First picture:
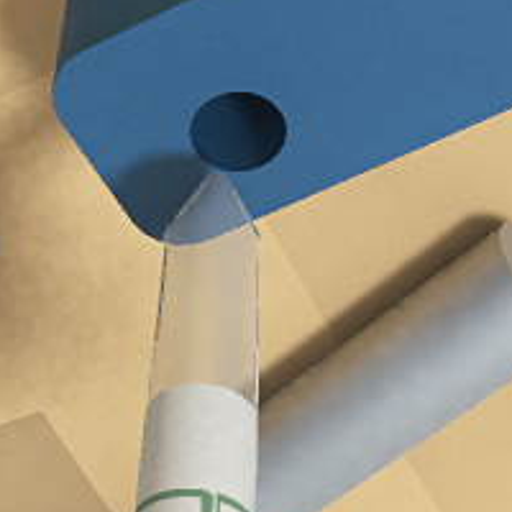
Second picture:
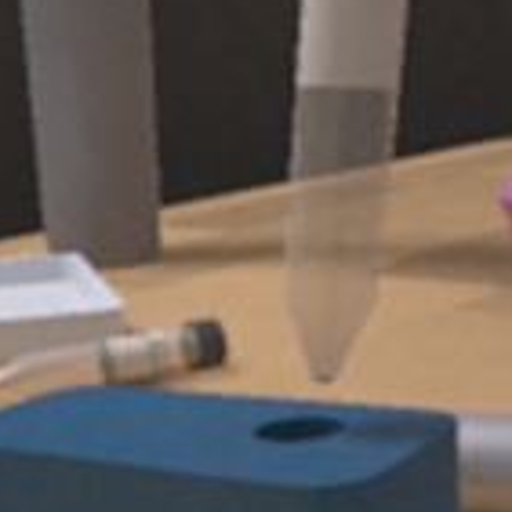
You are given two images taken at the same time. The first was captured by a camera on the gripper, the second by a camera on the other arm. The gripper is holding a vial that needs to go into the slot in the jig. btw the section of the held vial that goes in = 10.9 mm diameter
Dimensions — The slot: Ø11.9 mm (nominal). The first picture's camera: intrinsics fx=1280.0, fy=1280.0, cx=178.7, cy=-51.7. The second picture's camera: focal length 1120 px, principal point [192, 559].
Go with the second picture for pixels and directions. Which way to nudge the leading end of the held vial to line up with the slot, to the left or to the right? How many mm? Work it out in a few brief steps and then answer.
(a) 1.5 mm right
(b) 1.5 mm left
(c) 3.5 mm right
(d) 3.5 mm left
Tip at [323, 379], slot at [299, 429]
Gap along the axis ≈ 6.3 mm
Pushed straight in, it lands at [326, 429]
Its miss has a component of 27.9 px to the right
Scale that way ≈ 8.05 px/mm
Offset = 27.9 / 8.05 = 3.5 mm
=> d
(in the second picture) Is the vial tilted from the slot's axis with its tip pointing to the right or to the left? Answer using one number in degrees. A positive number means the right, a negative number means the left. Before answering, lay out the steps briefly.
Tip at [323, 379]
30 mm back along its center line: [345, 116]
If it were straight, that would be at [306, 117]
The difference has a component of 38.9 px to the right
At about 9.01 px/mm, that's 38.9 / 9.01 = 4.3 mm
Its rear end leans asin(4.3 / 30) = 8° that way, so its tip points to the left
=> -8
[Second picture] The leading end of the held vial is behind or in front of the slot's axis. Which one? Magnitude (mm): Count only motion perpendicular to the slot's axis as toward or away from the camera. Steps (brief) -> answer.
The second picture: tip at [323, 379], slot at [299, 429]
The first picture: tip at [217, 180], slot at [238, 132]
Let g be the gap along the axis, d the offset away from the second picture's camera, and s the offset to the right in the second picture
s ≈ 3.5 mm
In the second picture it looks 5.7 mm out along the axis: 0.96 g + 0.27 d = 5.7
In the first picture it looks -2.9 mm across the axis (right is positive): 0.85 d - 0.53 s = -2.9
Solving: g = 6.3 mm, d = -1.2 mm
=> 1.2 mm in front
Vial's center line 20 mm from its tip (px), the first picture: [208, 313]
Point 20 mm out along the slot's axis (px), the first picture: [245, 239]
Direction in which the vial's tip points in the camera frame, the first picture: [0.07, -0.56, 0.83]
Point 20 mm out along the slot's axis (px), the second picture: [286, 266]
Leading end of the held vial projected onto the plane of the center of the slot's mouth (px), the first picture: [215, 149]
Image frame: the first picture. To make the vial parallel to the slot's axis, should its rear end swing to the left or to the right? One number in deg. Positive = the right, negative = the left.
5
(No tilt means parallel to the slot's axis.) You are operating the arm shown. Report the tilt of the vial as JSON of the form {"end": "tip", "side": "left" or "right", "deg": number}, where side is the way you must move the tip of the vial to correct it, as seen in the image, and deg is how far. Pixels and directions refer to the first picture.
{"end": "tip", "side": "left", "deg": 5}
